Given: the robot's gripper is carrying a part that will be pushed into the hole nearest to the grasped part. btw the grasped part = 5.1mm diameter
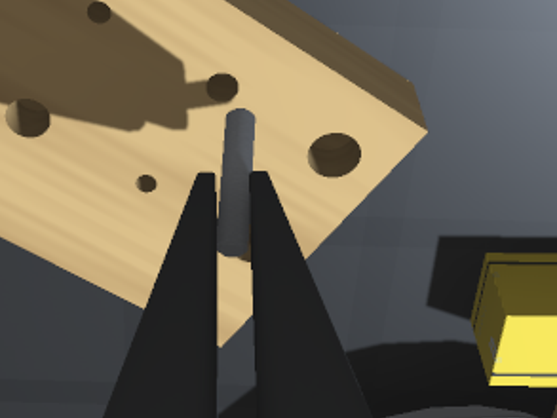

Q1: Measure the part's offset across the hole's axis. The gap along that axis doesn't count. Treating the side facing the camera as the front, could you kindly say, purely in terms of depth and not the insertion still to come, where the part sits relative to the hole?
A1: Behind it
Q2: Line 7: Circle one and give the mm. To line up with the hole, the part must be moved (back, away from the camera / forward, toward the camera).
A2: Forward, toward the camera, 2.3 mm
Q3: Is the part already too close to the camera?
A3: No
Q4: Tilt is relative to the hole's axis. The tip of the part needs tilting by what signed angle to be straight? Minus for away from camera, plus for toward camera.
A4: -20°
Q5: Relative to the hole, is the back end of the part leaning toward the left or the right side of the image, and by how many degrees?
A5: Toward the left side, 4 degrees
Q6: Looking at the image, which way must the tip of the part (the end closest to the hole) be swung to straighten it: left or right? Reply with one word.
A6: left
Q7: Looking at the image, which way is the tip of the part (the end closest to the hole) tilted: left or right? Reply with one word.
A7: right
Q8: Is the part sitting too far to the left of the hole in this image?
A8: No
